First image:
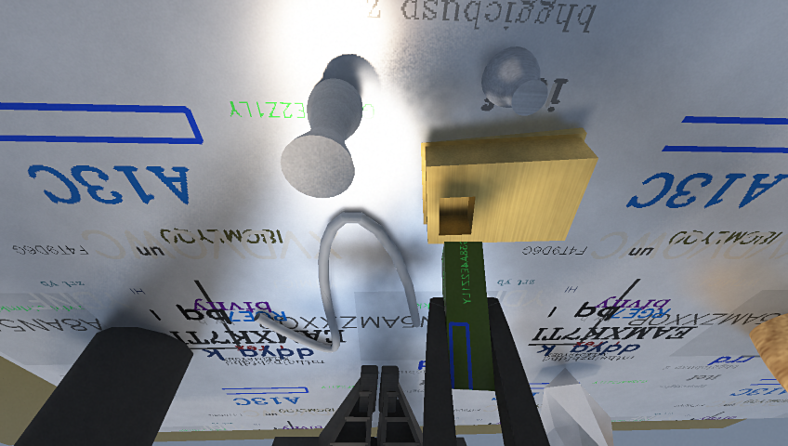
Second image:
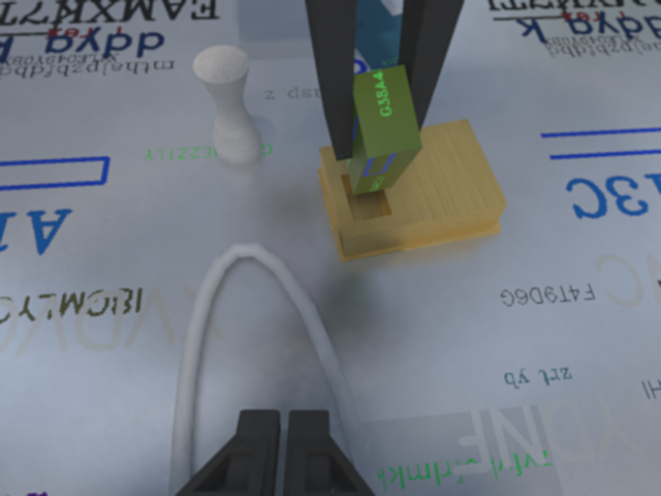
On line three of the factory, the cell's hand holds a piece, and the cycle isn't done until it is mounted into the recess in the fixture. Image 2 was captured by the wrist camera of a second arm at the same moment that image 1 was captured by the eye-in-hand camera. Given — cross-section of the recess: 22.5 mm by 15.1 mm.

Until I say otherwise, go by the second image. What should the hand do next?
Swing the piece's tail end 5 deg left and 23 deg farther from the camera, pivoting on its tip. Then push it straight in.
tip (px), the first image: [460, 250]
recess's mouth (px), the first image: [456, 217]
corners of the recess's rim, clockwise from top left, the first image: [439, 198], [475, 196], [471, 234], [438, 235]
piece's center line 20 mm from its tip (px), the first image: [462, 301]
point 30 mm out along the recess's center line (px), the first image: [464, 270]
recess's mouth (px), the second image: [365, 194]
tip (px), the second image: [366, 161]
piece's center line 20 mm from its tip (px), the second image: [372, 145]
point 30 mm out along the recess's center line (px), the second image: [368, 143]
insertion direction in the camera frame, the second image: [0.04, 0.46, 0.89]
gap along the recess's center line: 20.2 mm
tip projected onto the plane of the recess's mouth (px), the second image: [364, 194]
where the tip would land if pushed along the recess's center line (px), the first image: [455, 217]
